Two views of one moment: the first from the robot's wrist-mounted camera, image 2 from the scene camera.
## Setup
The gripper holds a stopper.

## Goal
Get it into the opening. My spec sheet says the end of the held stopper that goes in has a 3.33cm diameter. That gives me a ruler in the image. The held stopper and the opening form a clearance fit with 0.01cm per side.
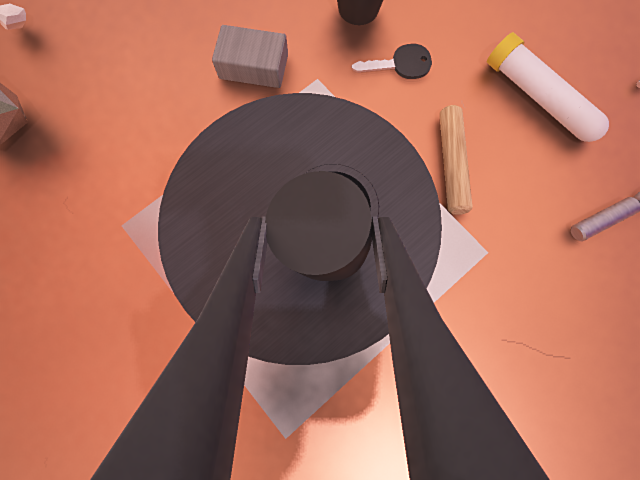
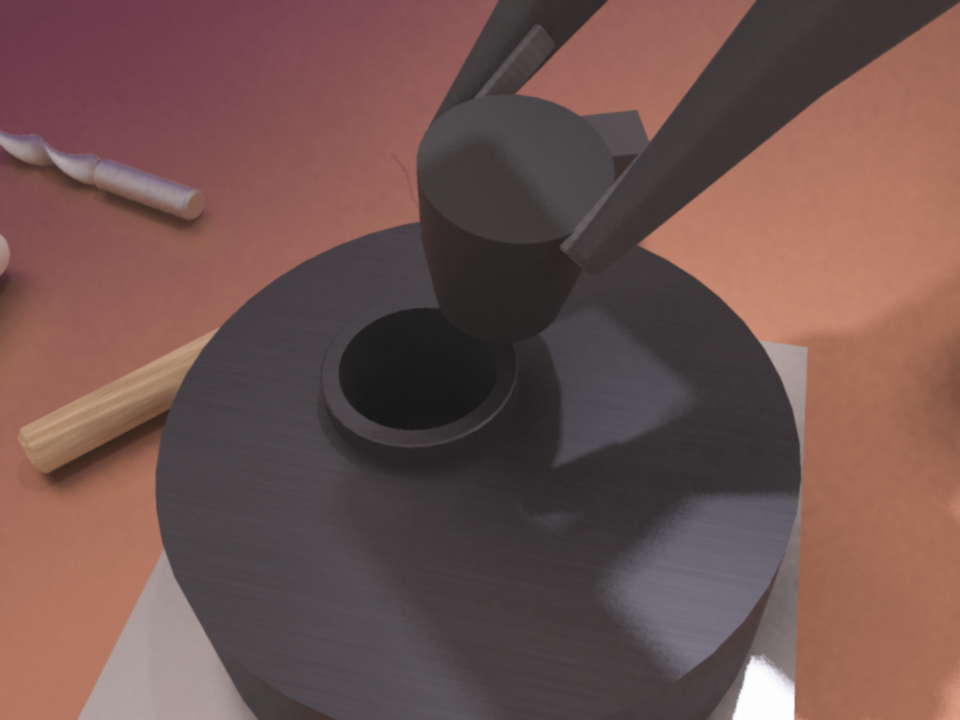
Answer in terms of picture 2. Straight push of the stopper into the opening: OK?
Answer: Not yet. Swing the stopper's top 5° left and 10° away from the camera, pivoting on its leading end. Move the stopper 18 mm left and 11 mm toward the camera. Then guide it straight in.
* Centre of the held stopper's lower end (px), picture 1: (334, 248)
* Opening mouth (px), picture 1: (333, 206)
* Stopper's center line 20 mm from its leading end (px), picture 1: (326, 235)
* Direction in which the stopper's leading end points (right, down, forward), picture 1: [0.19, 0.25, 0.95]
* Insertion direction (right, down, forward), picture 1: [0.00, 0.25, 0.97]
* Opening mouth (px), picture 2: (418, 365)
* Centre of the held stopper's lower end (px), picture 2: (499, 289)
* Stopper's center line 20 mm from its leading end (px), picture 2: (507, 228)
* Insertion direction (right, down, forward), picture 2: [0.04, 0.66, 0.75]
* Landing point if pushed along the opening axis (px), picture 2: (500, 319)
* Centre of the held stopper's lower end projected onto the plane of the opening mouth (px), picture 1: (334, 252)
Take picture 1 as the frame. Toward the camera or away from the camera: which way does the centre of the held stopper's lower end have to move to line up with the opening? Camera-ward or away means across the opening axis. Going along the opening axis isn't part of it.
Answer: Away
